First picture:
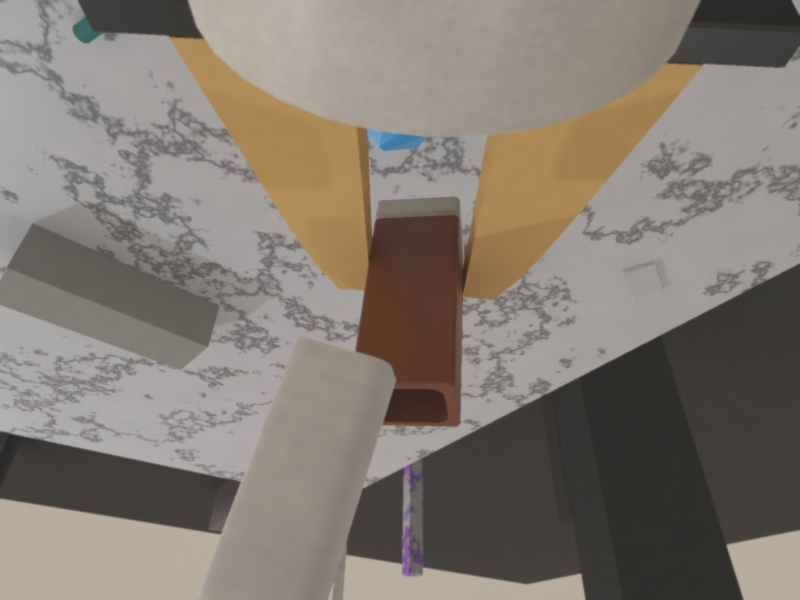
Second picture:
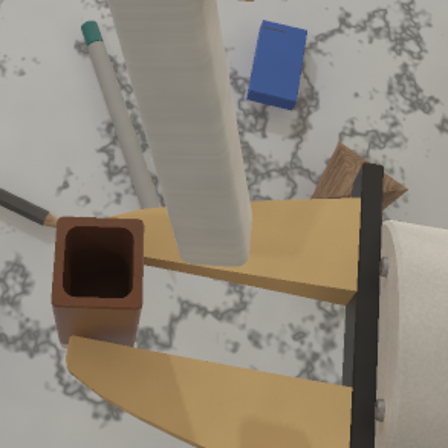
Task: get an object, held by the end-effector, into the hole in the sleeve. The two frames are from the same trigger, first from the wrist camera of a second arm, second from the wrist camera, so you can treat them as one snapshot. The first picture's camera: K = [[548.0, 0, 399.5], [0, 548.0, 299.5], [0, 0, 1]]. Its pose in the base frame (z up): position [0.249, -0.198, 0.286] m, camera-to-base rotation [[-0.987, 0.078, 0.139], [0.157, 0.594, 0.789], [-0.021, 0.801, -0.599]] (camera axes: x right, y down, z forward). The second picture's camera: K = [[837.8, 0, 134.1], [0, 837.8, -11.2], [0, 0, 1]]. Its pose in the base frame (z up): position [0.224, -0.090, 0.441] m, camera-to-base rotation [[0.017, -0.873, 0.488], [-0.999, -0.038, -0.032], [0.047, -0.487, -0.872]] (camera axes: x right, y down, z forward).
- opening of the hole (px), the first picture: (407, 406)
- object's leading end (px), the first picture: (348, 360)
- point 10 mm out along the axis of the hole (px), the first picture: (404, 451)
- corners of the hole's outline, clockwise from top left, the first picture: (362, 388), (443, 389), (449, 423), (376, 421)
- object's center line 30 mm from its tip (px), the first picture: (285, 541)
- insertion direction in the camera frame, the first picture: [0.08, -0.81, 0.58]
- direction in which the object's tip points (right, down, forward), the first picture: [0.29, -0.90, 0.32]
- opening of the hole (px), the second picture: (98, 261)
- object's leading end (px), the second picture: (216, 234)
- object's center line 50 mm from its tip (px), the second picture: (186, 100)
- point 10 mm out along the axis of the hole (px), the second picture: (98, 249)
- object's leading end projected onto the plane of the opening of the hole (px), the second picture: (214, 239)
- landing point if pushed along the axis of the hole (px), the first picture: (351, 338)

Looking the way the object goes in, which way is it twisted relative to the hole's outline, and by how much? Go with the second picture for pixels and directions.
Clockwise, 7°

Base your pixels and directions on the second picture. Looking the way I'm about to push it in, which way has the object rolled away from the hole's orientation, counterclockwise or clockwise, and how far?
Clockwise, 7°.

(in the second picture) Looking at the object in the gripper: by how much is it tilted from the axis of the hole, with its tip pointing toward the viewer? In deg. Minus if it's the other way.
12

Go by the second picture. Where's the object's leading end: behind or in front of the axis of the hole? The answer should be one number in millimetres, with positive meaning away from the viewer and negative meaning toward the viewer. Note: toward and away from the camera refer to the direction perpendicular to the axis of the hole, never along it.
11.6

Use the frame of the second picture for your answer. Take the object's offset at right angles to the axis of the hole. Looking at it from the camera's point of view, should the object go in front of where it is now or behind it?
front

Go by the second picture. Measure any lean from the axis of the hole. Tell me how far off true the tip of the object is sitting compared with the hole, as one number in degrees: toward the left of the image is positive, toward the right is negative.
-16°

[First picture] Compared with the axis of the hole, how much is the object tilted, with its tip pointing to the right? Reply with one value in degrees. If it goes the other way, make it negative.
11

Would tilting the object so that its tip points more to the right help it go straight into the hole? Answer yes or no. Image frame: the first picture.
no
